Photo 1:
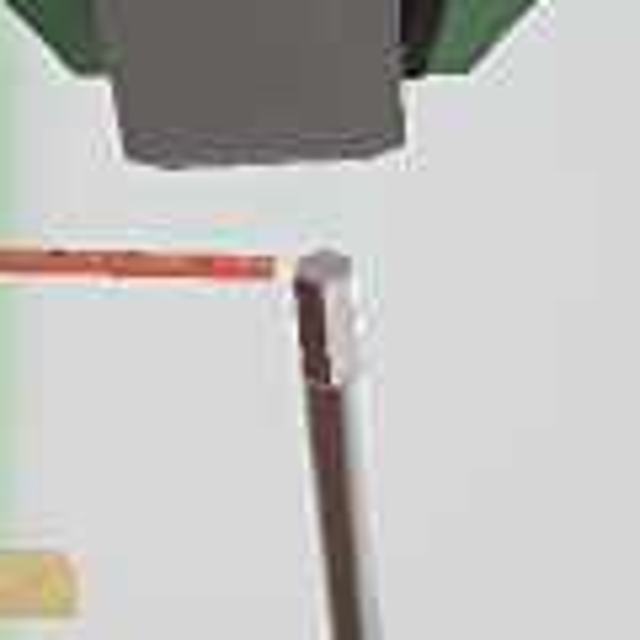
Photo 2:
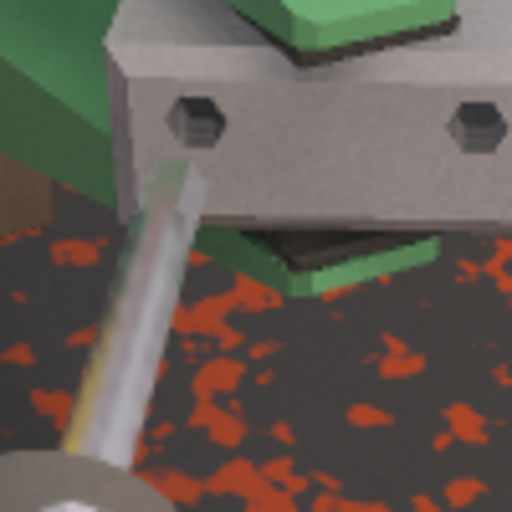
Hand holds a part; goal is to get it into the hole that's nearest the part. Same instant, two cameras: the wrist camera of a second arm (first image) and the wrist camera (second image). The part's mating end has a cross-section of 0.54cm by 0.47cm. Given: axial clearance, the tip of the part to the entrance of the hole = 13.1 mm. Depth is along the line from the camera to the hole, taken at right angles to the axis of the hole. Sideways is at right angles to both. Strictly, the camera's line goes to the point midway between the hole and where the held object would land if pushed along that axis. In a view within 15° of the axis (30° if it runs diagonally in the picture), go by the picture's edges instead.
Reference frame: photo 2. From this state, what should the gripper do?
It's lined up and straight, so push it straight in.
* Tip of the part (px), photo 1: (323, 266)
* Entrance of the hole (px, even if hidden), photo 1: (310, 118)
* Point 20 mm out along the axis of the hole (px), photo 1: (330, 336)
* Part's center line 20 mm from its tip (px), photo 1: (340, 454)
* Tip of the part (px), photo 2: (177, 183)
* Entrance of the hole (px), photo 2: (196, 122)
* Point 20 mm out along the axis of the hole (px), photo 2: (167, 218)
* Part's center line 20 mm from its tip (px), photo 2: (145, 290)
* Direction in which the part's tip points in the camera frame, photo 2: [0.00, -0.56, 0.83]
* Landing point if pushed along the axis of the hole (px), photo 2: (196, 122)
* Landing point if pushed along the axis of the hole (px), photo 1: (310, 118)
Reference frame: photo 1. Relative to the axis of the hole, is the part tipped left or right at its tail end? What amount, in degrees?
0°
